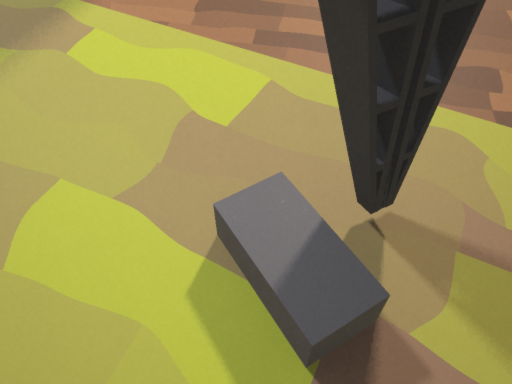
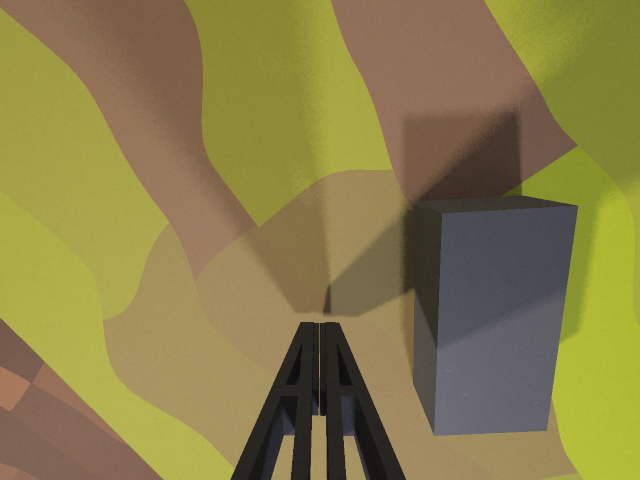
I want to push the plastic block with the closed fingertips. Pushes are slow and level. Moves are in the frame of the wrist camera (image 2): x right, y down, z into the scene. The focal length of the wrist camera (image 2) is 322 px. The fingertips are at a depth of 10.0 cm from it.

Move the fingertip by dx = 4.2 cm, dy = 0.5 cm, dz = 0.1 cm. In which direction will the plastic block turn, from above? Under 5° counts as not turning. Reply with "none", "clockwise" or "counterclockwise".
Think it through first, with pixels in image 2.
The push goes from [319, 334] to [454, 347].
In image 2, it goes mostly right.
The center of mass is at [479, 312]. Projected to the push's height, it's at [474, 307].
The push's line passes below the center of mass.
Pushing right, below the center of mass, turns it counterclockwise.
Answer: counterclockwise
